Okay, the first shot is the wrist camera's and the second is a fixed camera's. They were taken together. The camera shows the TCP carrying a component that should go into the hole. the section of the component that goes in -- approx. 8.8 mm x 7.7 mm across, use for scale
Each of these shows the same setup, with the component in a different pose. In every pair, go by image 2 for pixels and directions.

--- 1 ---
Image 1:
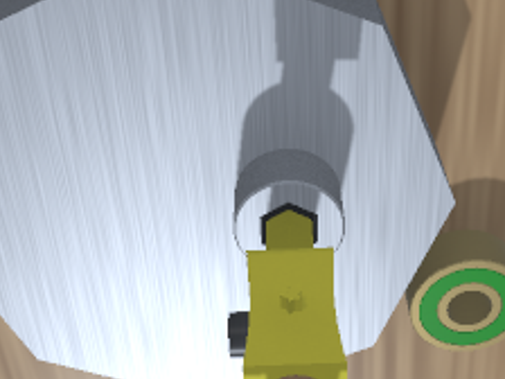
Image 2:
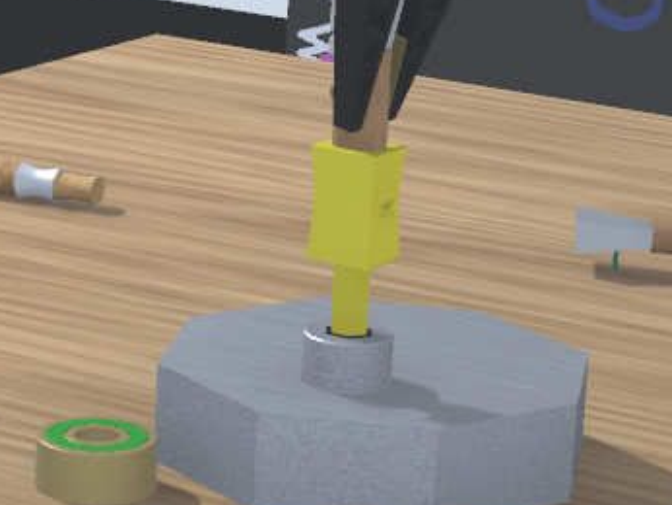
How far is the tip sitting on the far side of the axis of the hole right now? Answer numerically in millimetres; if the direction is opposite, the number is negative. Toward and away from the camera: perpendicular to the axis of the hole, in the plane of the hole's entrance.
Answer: 0
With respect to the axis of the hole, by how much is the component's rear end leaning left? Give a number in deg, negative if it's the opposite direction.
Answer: 0.0
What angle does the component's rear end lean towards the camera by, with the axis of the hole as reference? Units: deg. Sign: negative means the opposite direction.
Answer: 0.0
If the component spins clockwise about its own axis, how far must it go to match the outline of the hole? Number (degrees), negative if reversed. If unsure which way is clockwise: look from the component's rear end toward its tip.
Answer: 0.0
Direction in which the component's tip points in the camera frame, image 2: [-0.04, 0.97, 0.25]

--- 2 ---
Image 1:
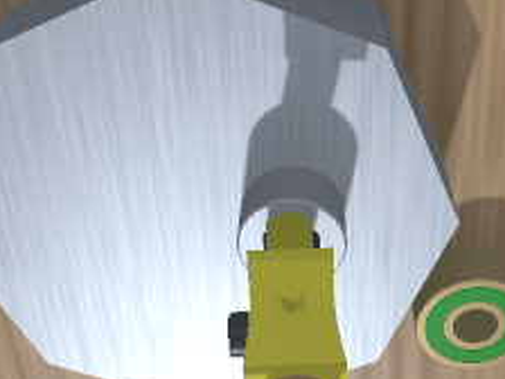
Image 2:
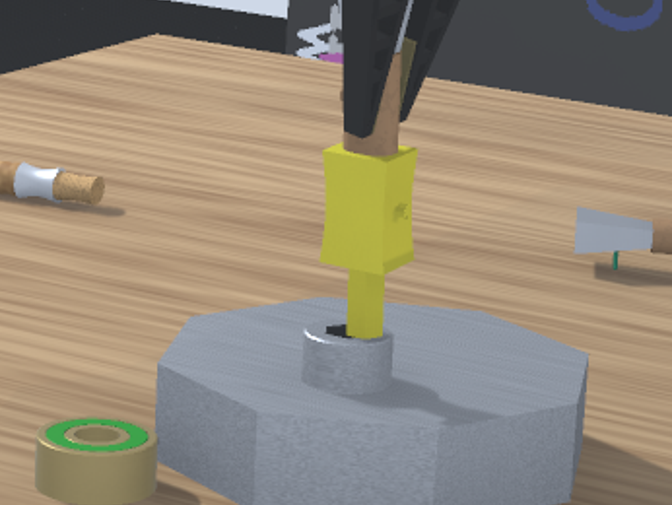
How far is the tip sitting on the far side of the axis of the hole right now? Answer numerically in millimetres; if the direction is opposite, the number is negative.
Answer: -2
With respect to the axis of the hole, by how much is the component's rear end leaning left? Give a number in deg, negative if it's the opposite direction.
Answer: 1.4
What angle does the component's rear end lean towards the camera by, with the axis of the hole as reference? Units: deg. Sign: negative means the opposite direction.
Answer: 2.3
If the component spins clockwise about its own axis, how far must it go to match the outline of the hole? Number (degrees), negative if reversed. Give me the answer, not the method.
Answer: 0.0
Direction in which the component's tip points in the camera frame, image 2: [-0.01, 0.96, 0.29]

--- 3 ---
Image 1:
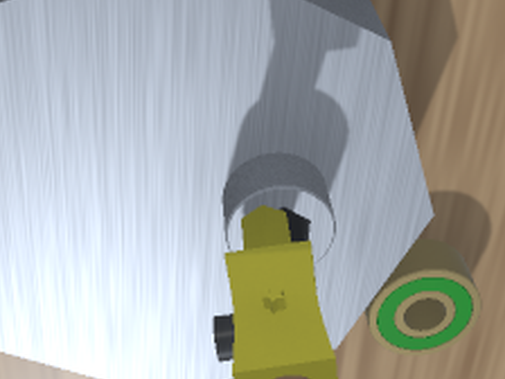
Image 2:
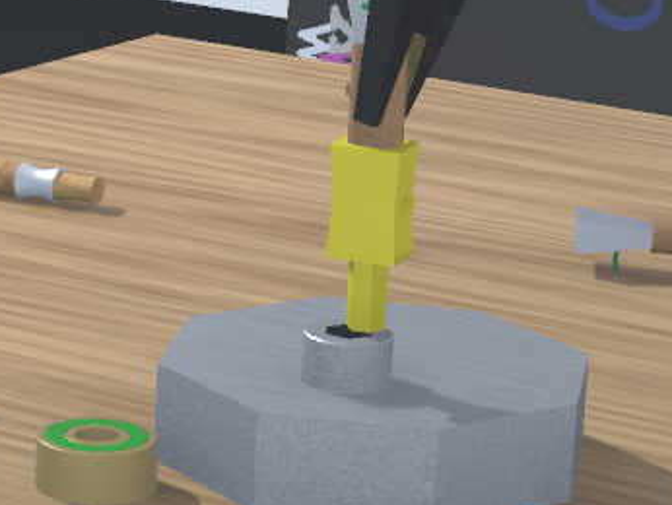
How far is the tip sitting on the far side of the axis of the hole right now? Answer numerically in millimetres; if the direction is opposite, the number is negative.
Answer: 2
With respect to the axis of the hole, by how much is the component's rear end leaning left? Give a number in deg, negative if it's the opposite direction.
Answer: 0.2
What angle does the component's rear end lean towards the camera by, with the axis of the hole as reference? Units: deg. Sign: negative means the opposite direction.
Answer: -0.2
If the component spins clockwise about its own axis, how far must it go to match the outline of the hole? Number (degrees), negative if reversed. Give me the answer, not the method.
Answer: 11.4
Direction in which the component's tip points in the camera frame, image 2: [-0.03, 0.97, 0.25]

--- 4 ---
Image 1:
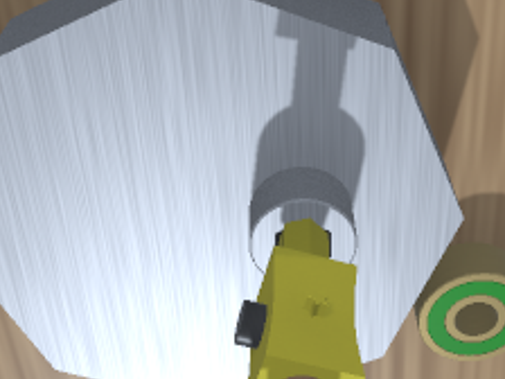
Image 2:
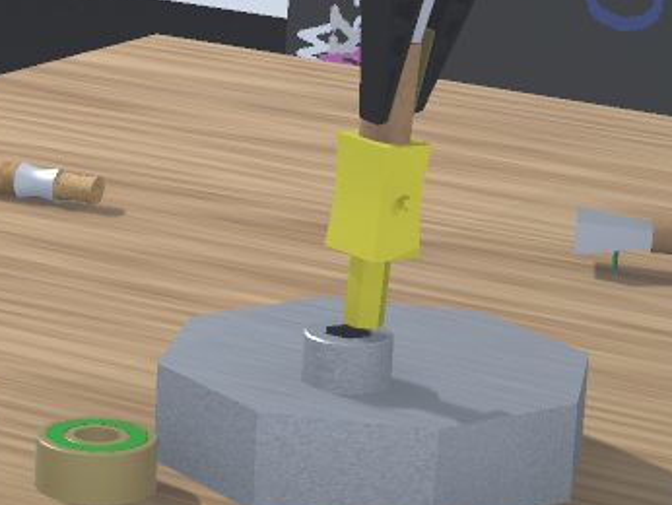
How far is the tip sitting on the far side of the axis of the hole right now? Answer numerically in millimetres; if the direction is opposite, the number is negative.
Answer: -2
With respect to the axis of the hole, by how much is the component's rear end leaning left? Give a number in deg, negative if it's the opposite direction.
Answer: -3.1
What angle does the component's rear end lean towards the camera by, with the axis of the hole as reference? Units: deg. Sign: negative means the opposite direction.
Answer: -1.5
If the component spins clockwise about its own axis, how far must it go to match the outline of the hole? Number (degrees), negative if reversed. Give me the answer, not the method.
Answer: -17.5
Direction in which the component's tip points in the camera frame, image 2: [-0.09, 0.97, 0.23]

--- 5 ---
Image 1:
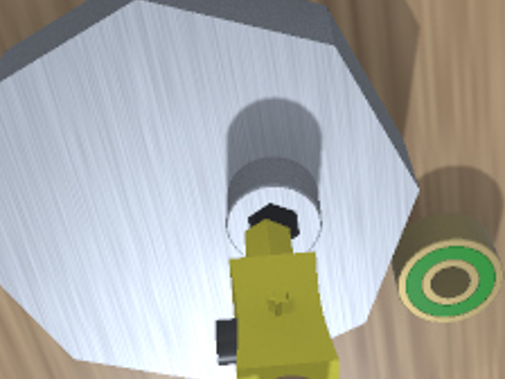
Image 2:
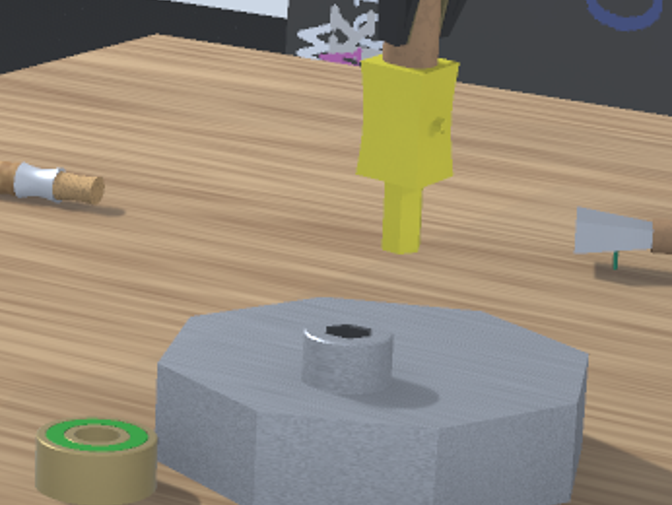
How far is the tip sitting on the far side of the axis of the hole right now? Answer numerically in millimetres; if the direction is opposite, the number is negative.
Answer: -6
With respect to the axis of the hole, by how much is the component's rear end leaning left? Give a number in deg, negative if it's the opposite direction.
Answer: 0.6
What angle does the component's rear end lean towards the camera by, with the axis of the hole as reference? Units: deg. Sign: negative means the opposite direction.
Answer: 3.8
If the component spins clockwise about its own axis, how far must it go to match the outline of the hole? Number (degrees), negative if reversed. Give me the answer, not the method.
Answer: -5.7
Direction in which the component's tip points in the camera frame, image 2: [-0.02, 0.95, 0.32]

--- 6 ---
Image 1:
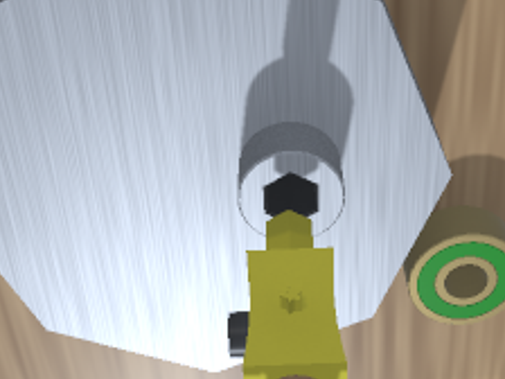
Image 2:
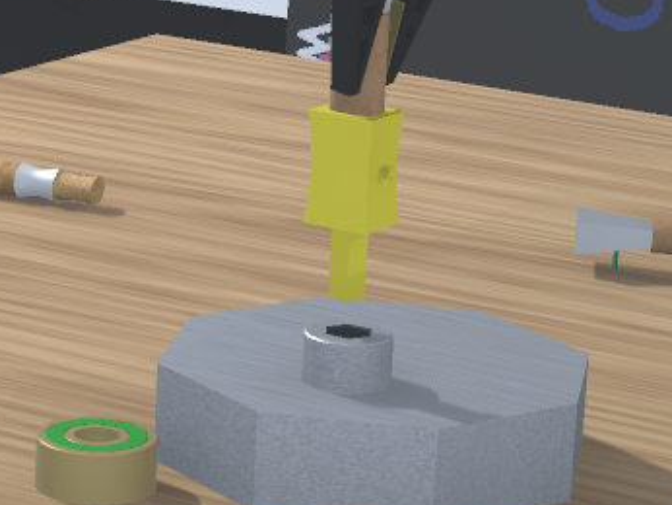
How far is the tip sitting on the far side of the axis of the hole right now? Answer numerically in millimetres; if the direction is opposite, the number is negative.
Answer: 1
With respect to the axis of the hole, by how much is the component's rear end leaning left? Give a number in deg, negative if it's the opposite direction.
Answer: 0.0
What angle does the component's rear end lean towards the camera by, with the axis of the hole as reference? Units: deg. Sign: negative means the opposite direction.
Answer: 0.0
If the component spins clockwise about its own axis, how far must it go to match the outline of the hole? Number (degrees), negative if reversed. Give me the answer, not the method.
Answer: 0.0
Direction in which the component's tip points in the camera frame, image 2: [-0.04, 0.97, 0.25]
